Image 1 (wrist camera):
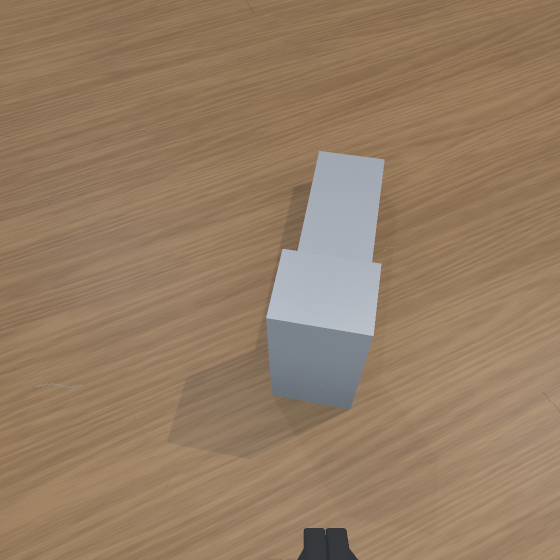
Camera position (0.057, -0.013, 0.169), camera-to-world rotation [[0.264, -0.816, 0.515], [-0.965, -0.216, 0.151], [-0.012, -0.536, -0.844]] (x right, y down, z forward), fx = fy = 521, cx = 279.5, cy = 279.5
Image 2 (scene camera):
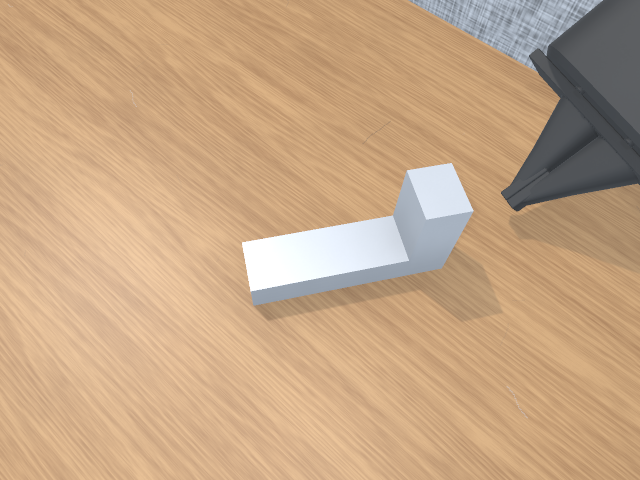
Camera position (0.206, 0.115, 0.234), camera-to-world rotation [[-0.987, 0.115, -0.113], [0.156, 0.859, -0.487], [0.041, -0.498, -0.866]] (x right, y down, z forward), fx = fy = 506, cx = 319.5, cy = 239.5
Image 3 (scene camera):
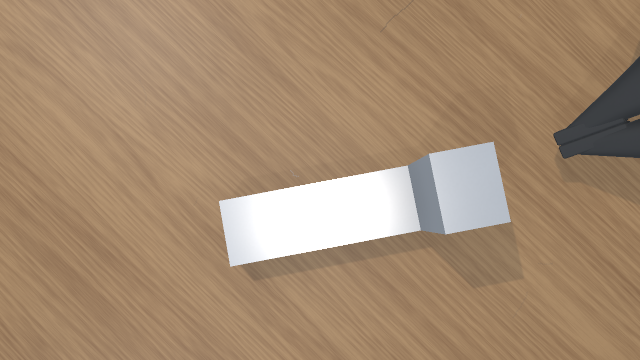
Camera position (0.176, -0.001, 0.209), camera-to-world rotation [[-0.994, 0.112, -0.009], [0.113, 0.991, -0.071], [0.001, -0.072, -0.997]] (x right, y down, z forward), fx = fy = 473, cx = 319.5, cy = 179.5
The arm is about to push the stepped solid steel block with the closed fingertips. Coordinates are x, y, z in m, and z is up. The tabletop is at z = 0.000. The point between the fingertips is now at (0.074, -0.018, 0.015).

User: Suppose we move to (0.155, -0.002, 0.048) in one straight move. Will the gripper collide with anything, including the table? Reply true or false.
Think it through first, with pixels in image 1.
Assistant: Path of the gripper's tip: (324, 543) to (338, 221)
Height above the table: 0.015 m to 0.048 m
After 0.043 m, a finger hits the stepped solid steel block at (349, 364).
Answer: true
